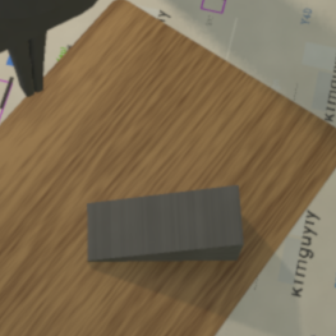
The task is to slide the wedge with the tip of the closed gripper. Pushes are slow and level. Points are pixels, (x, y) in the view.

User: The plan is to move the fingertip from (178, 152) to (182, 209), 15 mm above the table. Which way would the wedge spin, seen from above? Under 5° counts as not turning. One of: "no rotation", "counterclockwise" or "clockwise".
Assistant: no rotation
